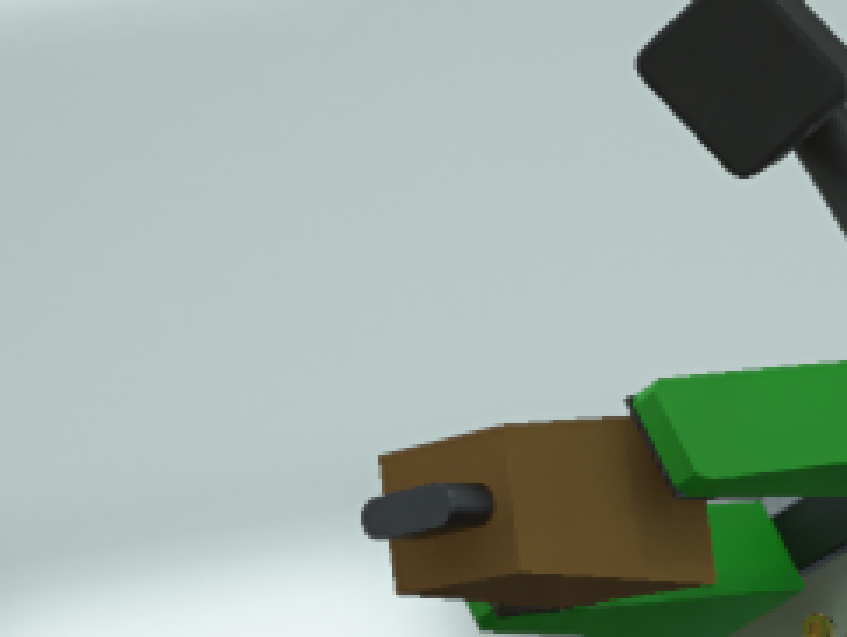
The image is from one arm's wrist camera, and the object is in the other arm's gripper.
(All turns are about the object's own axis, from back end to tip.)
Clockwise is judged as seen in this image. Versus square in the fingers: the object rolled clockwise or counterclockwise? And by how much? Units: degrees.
21° clockwise
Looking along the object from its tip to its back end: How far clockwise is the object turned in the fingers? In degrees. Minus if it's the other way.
21
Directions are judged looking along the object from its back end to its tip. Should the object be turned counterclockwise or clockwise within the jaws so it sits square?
clockwise
